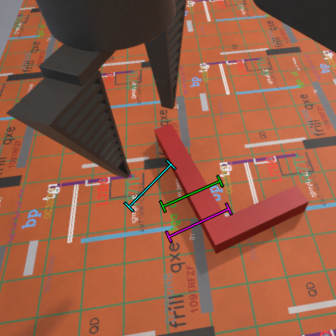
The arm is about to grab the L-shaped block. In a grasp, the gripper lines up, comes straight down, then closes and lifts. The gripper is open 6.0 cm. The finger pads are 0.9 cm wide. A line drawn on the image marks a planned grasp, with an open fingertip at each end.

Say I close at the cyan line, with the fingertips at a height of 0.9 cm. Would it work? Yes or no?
No
